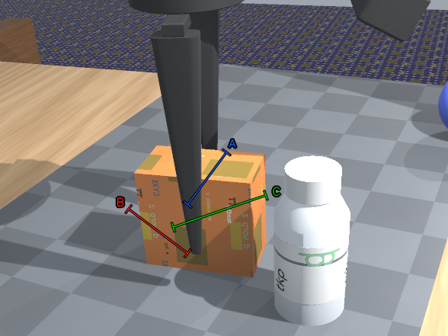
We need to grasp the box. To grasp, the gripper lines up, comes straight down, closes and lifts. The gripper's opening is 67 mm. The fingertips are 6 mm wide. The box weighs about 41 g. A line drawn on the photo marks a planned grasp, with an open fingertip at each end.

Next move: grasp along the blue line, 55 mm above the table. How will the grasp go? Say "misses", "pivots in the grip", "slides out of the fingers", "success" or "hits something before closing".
success
